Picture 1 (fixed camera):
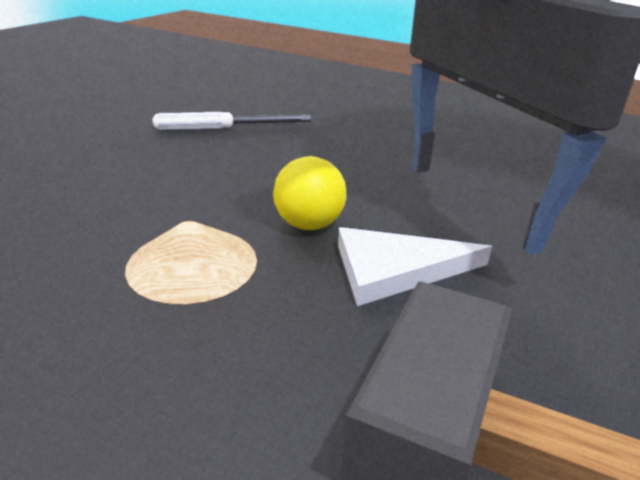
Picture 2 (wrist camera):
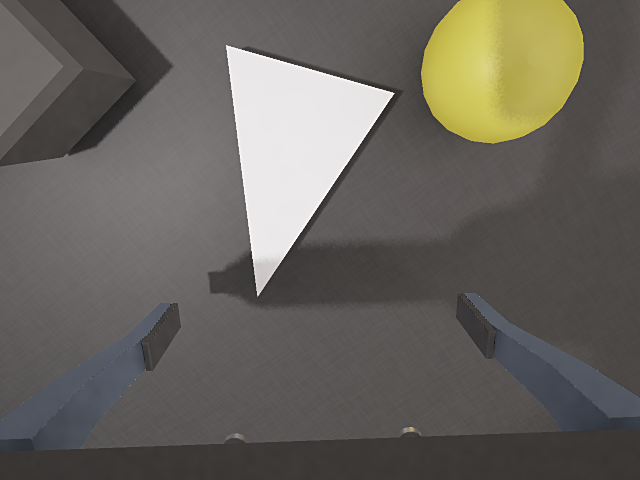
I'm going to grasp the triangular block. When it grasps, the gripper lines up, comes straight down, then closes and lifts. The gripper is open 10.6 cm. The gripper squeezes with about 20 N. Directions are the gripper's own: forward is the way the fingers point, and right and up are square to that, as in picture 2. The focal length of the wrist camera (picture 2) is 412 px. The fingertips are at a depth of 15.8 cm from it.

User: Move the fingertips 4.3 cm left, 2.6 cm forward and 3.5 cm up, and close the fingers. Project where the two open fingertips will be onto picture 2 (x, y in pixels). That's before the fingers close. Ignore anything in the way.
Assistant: (85, 212) and (338, 204)

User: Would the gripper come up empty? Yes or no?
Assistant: No
